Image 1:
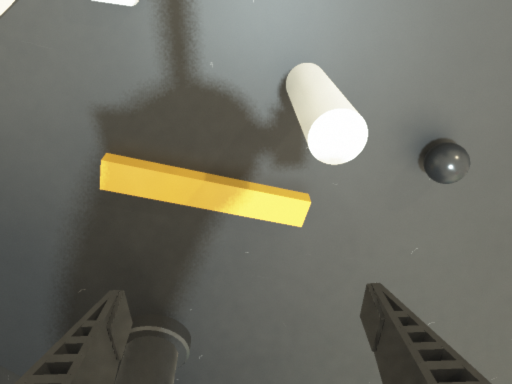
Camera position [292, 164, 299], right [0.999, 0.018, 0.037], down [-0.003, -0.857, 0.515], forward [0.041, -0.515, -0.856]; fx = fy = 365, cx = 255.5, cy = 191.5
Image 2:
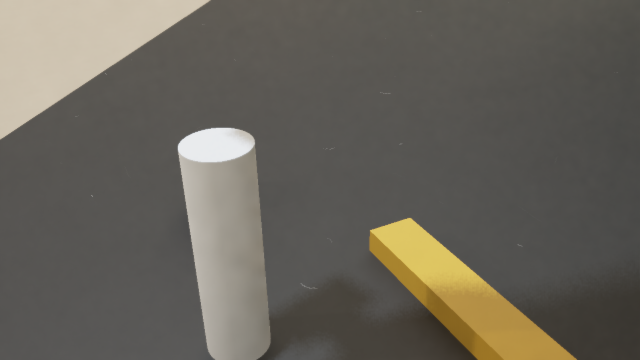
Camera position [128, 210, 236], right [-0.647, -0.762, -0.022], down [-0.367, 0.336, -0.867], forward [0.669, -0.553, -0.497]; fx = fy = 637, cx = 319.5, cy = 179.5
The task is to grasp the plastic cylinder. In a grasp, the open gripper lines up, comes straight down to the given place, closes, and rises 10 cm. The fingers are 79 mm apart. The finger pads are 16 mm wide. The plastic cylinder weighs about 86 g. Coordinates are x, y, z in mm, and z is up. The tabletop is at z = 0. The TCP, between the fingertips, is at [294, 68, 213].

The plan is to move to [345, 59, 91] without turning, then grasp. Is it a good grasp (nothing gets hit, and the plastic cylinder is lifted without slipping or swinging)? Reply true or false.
false

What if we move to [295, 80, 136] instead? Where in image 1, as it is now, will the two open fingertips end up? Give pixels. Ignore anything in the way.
[168, 169] and [326, 166]

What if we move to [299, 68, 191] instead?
[158, 262] and [360, 256]

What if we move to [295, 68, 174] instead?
[155, 234] and [339, 230]
